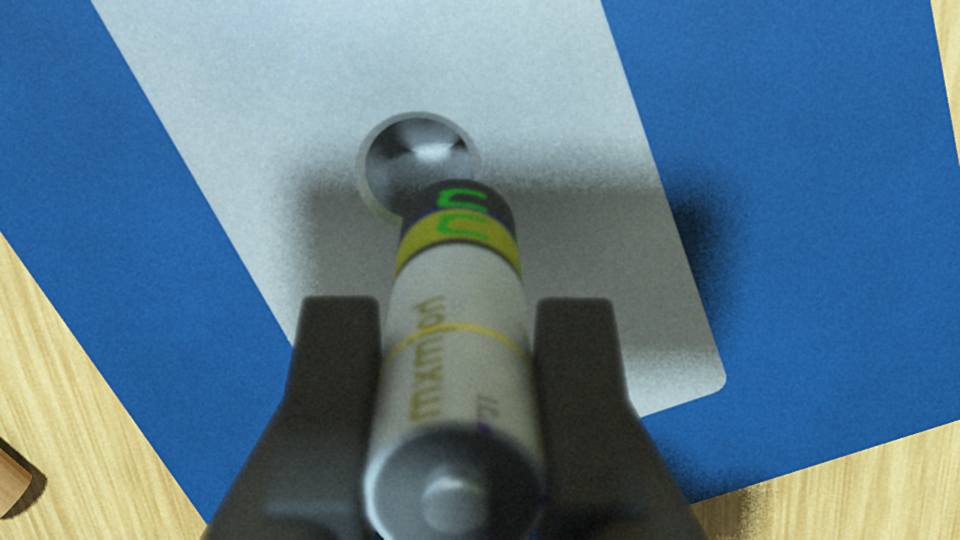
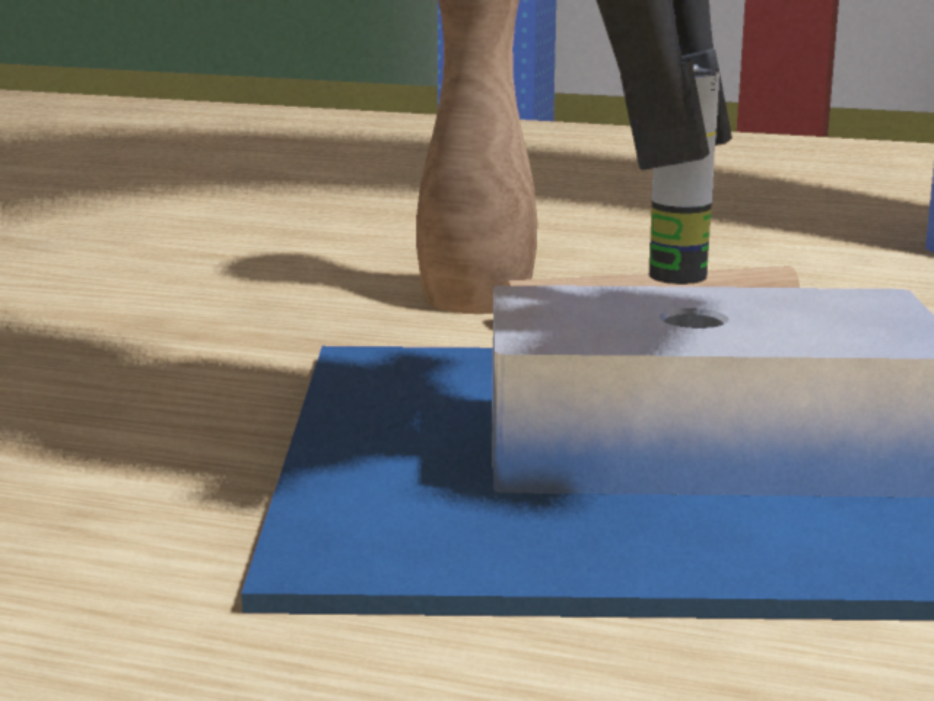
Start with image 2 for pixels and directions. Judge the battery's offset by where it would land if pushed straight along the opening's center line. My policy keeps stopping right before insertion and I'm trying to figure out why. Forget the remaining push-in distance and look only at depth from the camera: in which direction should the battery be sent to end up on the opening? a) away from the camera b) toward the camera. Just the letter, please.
a
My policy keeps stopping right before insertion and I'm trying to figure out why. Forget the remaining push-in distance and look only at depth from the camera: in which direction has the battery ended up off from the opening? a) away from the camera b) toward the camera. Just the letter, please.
b
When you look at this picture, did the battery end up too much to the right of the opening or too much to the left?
left
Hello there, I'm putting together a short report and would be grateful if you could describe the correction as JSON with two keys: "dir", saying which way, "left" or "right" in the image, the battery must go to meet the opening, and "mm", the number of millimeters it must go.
{"dir": "right", "mm": 4.6}
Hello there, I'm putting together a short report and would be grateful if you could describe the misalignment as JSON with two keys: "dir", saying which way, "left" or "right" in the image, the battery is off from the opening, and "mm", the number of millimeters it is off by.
{"dir": "left", "mm": 4.6}
